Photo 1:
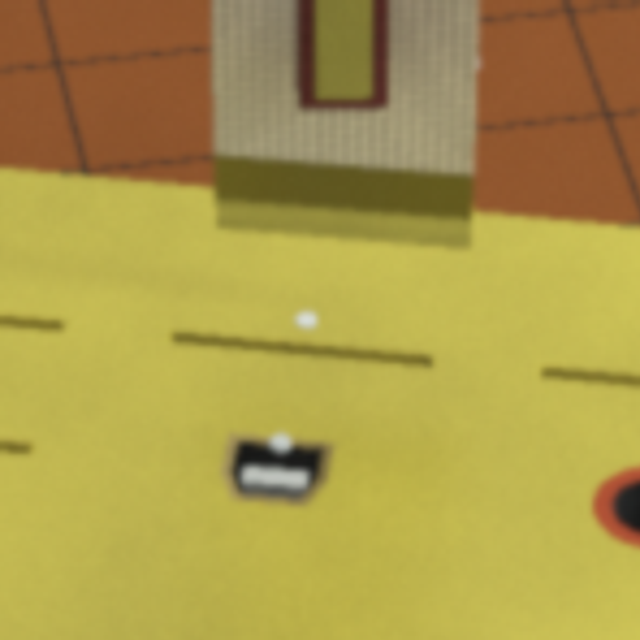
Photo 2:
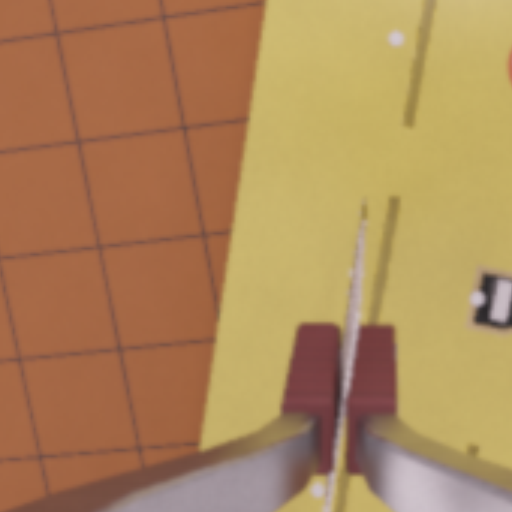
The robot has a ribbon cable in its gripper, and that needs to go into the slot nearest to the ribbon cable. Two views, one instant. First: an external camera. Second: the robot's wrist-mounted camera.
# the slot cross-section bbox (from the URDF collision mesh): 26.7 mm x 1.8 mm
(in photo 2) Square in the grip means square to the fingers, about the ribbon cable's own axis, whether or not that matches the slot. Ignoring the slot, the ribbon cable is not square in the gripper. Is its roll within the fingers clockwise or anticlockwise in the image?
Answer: Clockwise
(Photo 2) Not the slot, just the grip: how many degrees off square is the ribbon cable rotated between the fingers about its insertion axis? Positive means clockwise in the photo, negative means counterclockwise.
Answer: 8°
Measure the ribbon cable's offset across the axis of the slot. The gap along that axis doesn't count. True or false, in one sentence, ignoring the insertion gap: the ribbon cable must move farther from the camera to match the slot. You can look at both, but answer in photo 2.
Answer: True, it must move farther from the camera.
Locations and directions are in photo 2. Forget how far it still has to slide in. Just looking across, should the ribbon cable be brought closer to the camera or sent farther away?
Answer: farther away
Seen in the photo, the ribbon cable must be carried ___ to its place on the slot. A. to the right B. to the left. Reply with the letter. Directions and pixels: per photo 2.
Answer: A
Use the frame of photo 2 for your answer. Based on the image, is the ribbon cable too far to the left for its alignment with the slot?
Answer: Yes
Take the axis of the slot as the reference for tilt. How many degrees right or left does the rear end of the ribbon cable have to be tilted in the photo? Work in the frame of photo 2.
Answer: 5° left.
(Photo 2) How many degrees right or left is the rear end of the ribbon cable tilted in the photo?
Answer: 5° right.
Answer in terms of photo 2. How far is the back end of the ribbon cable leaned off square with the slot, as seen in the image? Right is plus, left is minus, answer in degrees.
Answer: 5°
